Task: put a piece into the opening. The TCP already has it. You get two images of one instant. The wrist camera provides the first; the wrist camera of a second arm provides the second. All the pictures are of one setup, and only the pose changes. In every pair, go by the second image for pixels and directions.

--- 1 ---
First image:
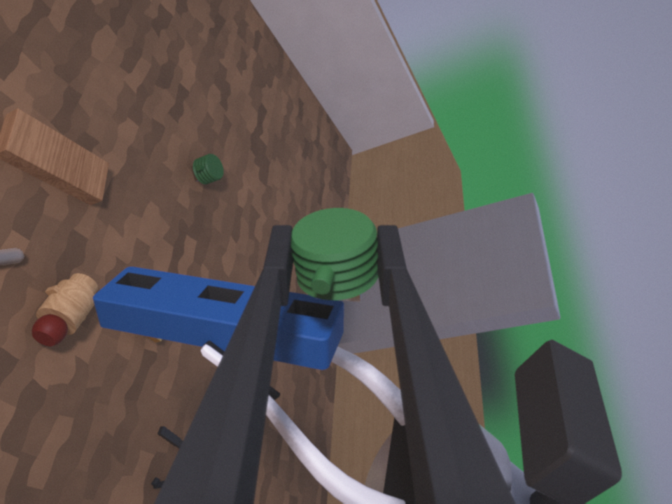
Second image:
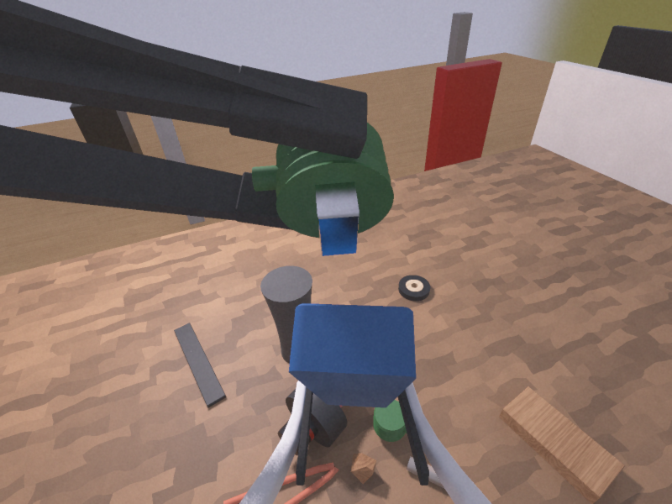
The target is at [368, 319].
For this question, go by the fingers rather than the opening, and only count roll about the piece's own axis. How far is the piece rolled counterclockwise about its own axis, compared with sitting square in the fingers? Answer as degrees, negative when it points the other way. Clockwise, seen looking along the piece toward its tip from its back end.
-13
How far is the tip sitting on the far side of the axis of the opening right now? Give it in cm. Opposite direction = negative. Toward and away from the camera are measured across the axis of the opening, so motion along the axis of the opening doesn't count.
-1.52
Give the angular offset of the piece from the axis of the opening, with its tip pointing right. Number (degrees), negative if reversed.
8
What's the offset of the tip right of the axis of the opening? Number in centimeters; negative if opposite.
-0.84
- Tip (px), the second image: [339, 237]
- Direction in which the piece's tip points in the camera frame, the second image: [0.09, 0.85, -0.51]

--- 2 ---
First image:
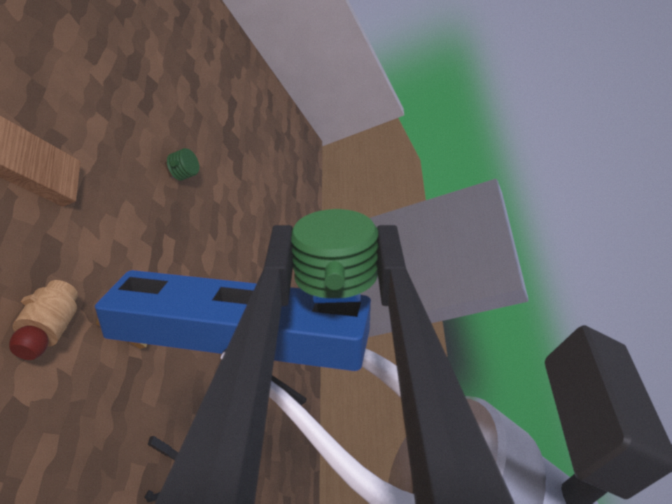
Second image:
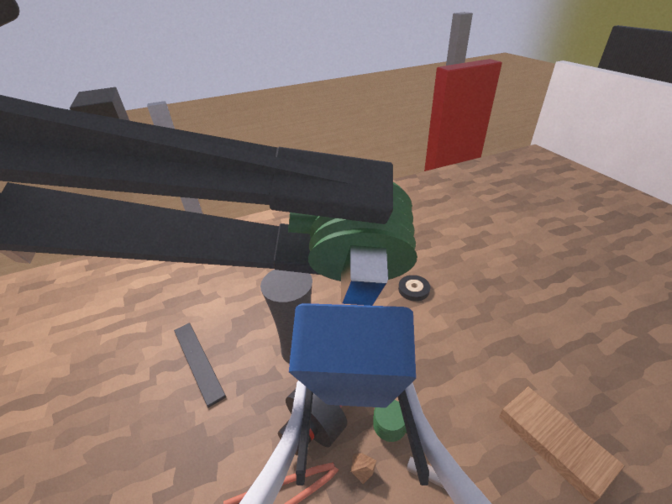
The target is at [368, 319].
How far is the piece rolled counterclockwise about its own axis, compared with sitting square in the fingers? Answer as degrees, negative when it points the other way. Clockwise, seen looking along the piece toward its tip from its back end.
0
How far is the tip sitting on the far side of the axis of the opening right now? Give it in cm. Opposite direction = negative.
-0.04
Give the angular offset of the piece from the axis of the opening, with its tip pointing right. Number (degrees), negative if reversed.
2
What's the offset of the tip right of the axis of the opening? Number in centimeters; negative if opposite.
-0.16
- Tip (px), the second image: [362, 294]
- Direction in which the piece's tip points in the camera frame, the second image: [-0.02, 0.88, -0.48]

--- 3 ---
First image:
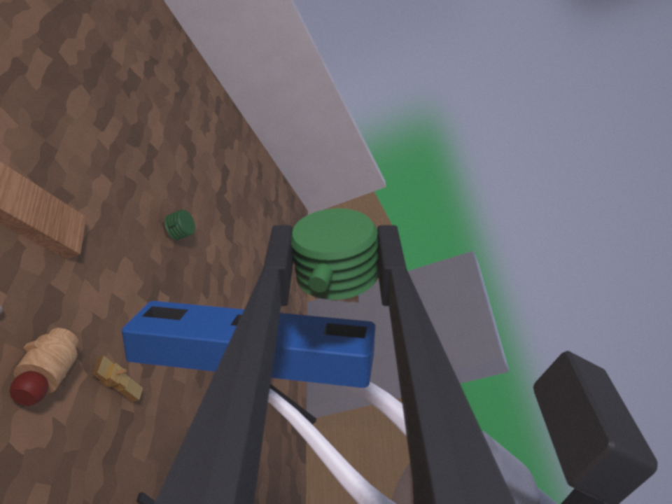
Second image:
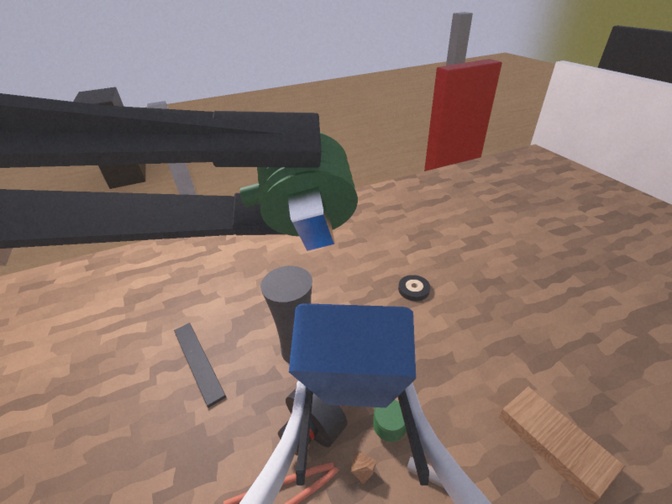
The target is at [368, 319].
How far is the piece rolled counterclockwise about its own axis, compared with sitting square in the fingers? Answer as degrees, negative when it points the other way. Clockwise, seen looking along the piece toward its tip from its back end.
-15
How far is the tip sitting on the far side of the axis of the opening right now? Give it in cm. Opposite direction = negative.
0.20
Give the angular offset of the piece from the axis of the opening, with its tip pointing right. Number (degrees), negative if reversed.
13
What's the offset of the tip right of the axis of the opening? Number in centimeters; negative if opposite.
-1.68
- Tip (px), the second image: [314, 233]
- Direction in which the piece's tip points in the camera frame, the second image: [0.17, 0.84, -0.51]
